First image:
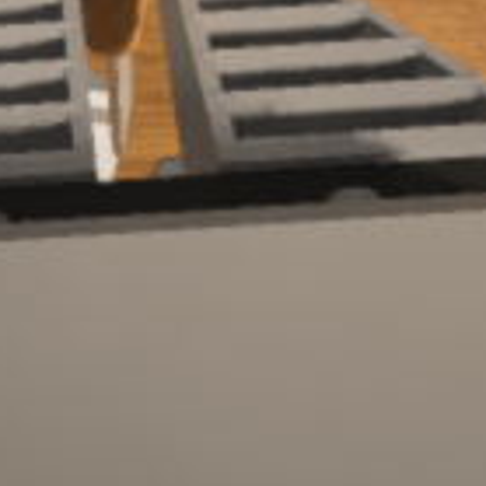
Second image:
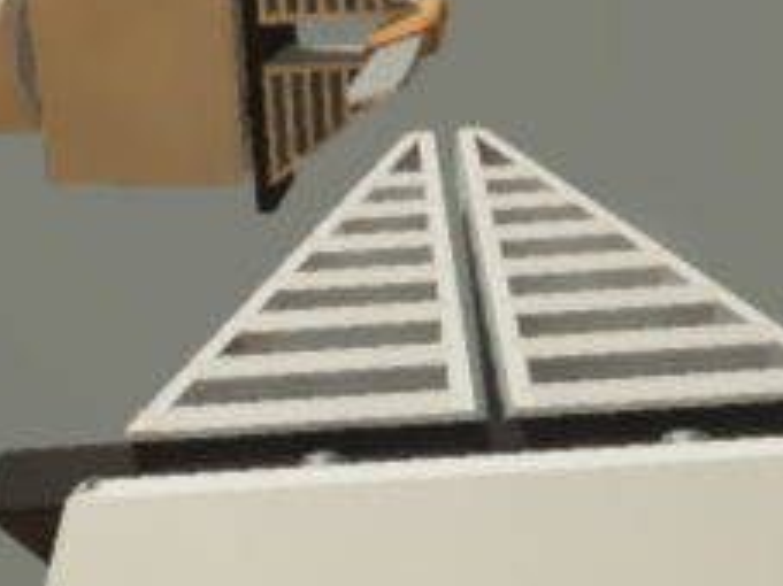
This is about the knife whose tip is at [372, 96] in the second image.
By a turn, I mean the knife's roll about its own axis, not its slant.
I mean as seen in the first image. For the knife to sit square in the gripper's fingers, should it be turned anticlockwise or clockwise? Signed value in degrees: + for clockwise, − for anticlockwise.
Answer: -17.2
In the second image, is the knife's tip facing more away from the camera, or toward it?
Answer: Toward
